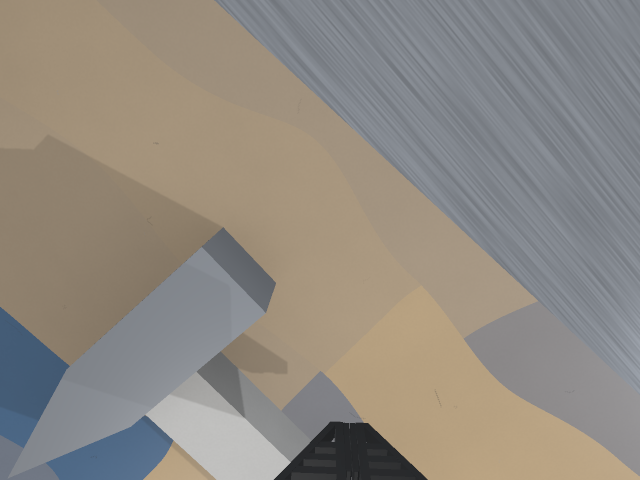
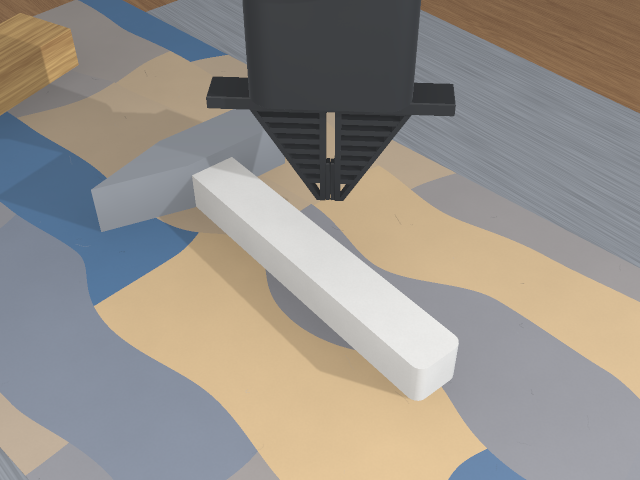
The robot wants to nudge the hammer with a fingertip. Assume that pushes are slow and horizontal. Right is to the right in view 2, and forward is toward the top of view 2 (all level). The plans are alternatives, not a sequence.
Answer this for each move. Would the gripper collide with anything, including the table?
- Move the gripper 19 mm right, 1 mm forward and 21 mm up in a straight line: No.
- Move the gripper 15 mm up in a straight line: No.
